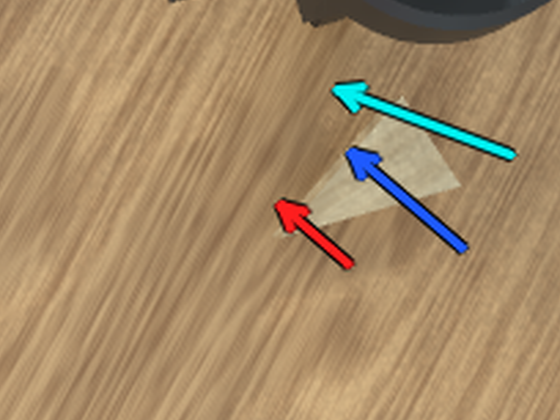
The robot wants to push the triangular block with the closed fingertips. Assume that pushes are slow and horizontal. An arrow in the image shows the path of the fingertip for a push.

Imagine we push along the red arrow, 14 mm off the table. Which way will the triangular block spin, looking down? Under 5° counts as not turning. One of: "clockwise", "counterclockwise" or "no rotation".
clockwise
